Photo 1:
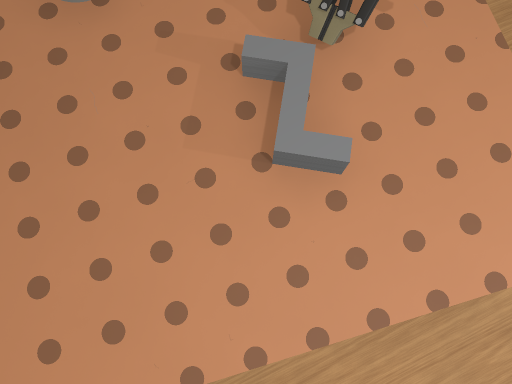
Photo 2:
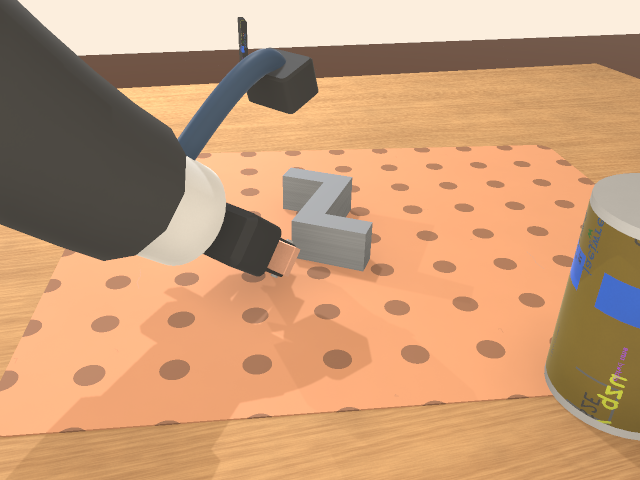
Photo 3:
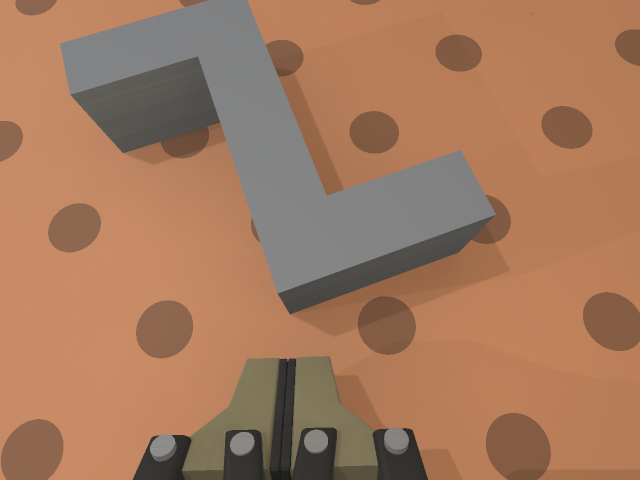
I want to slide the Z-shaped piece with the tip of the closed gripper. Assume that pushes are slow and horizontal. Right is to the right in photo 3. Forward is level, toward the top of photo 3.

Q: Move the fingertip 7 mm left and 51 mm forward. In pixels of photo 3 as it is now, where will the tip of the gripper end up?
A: (270, 197)

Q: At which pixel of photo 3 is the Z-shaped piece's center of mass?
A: (266, 151)

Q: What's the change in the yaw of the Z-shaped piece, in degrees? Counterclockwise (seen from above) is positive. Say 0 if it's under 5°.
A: 0

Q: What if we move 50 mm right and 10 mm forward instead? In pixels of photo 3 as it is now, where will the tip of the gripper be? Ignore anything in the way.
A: (484, 343)
